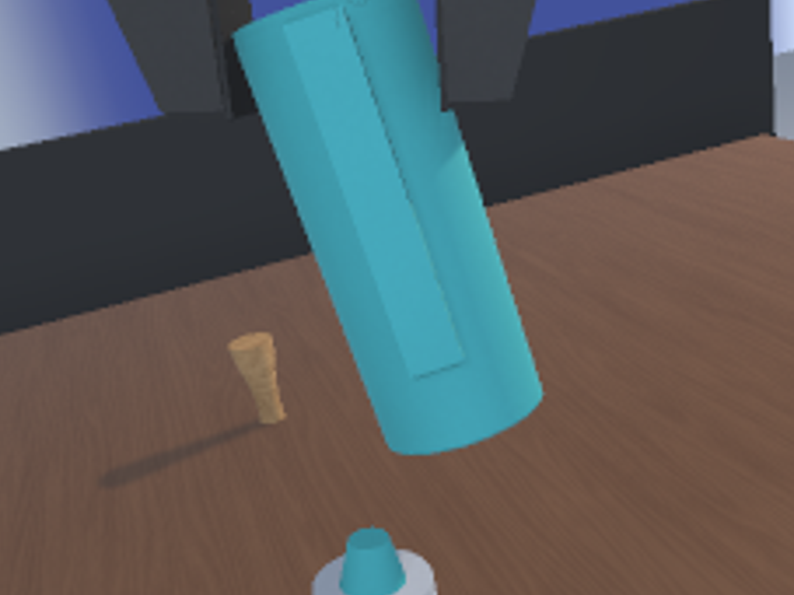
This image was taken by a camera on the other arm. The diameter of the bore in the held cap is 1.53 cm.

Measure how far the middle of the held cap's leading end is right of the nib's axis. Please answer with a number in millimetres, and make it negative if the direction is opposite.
11.7

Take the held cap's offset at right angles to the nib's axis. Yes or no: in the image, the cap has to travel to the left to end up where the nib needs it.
Yes

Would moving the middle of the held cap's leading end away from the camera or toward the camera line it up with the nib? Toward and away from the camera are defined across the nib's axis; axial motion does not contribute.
toward

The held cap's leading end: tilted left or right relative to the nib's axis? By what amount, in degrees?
15° right

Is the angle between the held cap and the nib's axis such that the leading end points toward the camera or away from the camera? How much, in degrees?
7° toward

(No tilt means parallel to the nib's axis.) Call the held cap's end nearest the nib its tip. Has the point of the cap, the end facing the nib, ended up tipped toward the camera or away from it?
Toward the camera
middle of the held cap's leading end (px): (465, 418)
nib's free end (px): (368, 538)
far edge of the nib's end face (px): (368, 527)
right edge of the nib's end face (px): (388, 536)
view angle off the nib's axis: 58°
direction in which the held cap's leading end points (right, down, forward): [0.30, 0.90, 0.32]
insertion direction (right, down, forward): [0.04, 0.90, 0.43]
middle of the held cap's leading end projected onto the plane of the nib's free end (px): (468, 463)
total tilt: 16°
